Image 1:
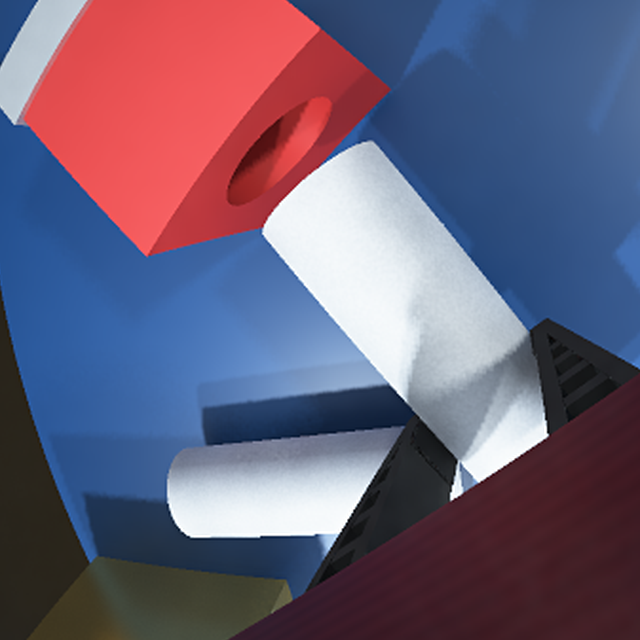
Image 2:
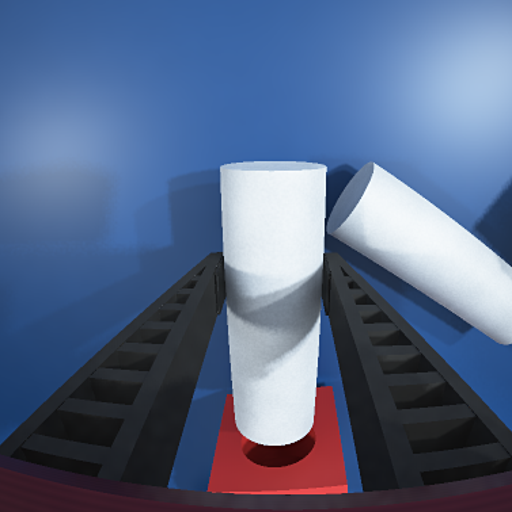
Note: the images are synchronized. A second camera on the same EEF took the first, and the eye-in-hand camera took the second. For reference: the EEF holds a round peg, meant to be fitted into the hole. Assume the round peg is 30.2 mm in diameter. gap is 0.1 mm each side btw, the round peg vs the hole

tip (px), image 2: (274, 417)
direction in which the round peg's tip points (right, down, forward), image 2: [0.00, 0.93, 0.37]
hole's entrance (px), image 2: (278, 439)
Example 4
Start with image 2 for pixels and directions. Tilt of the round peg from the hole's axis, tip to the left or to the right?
left
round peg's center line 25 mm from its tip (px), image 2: (274, 365)
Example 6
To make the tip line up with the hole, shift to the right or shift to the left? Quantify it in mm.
0.1 mm left
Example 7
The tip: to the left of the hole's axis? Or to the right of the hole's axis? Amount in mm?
0.1 mm right
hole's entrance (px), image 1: (280, 152)
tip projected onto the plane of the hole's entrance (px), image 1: (279, 152)
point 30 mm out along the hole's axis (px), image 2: (268, 382)
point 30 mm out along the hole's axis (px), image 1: (378, 244)
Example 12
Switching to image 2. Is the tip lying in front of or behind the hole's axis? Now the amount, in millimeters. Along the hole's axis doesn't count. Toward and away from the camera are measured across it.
0.0 mm
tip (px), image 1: (319, 189)
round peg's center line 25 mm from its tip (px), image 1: (393, 278)
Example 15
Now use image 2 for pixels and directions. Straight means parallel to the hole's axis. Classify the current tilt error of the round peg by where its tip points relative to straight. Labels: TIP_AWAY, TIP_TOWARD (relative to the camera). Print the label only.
TIP_AWAY
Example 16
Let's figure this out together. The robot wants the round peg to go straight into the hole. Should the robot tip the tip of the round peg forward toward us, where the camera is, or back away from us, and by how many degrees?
Forward toward us, 2 degrees.
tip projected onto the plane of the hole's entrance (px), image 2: (278, 439)
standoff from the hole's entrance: 12.4 mm
